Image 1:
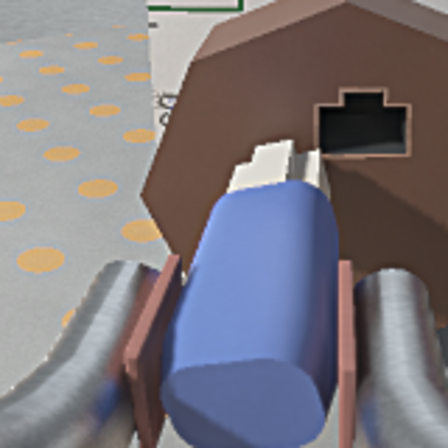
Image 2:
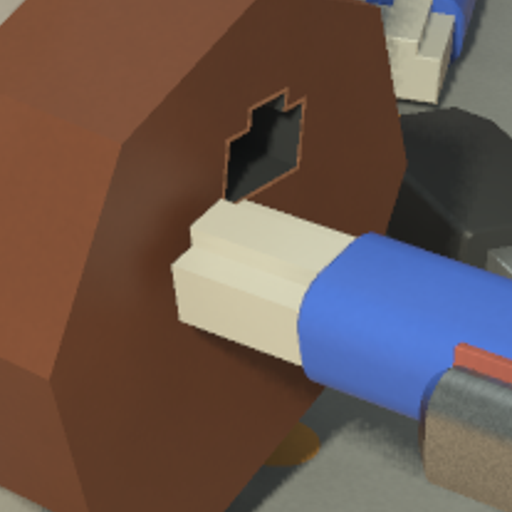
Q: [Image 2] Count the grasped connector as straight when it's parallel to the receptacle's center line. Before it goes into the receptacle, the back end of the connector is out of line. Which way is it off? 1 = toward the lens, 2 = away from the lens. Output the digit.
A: 1
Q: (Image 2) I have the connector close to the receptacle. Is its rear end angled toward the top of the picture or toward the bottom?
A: Top
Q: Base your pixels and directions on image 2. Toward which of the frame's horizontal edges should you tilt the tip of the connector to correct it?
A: Toward the top edge
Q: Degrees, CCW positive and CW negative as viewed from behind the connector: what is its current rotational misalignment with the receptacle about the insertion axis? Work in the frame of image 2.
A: 12.7°
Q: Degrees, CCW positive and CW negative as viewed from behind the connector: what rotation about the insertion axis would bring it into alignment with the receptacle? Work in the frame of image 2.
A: -12.7°
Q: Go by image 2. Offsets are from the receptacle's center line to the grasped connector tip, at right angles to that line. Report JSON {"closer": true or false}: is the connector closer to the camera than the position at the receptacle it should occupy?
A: {"closer": true}
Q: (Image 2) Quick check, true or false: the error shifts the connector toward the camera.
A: True
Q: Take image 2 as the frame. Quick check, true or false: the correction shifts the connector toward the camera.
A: False
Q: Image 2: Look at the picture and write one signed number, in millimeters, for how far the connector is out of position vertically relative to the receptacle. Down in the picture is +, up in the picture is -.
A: +11 mm
